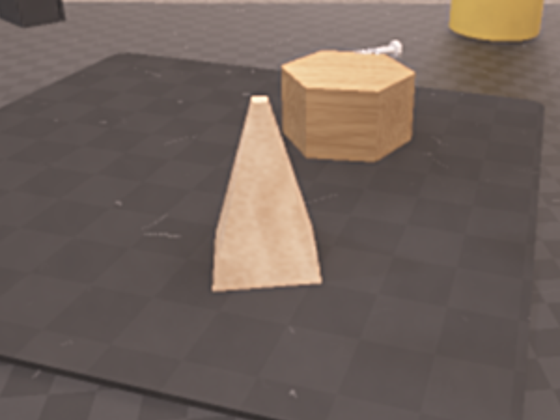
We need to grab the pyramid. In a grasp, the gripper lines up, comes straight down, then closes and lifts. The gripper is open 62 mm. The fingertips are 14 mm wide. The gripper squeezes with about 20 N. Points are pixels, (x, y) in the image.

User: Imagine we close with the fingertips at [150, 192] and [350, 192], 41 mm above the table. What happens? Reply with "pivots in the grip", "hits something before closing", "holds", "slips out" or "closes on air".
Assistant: closes on air
